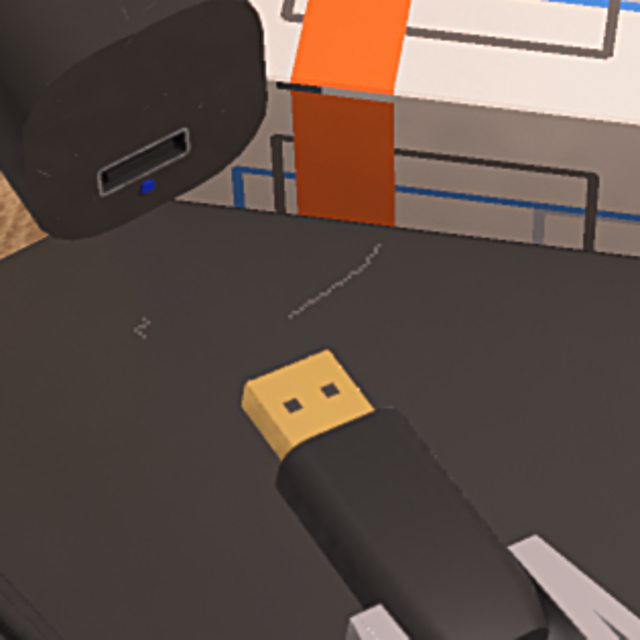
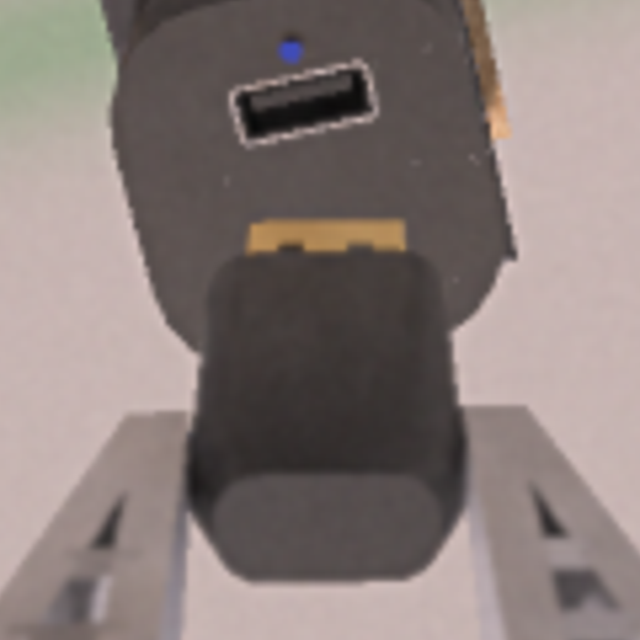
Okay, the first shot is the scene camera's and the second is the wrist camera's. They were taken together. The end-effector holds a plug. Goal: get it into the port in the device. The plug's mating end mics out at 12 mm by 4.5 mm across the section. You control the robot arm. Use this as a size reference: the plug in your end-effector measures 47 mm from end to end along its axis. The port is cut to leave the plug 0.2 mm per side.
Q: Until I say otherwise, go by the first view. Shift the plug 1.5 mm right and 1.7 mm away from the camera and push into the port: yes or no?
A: No. Roll the plug 12.0° counterclockwise, as seen from its rear end. Then make that move, and push it straight in.

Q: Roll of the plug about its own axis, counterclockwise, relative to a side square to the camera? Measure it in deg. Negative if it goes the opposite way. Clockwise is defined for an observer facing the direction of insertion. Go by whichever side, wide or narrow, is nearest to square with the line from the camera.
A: -28.6

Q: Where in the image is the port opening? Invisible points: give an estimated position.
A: (143, 161)

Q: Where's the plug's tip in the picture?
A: (284, 376)

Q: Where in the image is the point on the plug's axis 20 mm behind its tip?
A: (372, 494)

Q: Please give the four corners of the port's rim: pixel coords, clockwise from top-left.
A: (99, 172), (184, 129), (187, 151), (102, 194)

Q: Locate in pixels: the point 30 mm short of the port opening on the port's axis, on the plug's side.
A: (265, 329)

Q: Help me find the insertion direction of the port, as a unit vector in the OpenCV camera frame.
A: [-0.56, -0.67, 0.48]

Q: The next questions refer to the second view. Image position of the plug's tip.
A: (326, 247)

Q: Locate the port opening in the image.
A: (303, 103)

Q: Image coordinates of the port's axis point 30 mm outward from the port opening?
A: (300, 206)

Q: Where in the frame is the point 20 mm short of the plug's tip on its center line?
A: (326, 350)

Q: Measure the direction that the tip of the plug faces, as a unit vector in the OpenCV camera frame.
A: [0.00, -0.36, 0.93]

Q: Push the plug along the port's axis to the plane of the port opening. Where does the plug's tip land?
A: (326, 111)

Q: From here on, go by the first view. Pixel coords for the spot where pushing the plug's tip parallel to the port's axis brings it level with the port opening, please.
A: (130, 163)
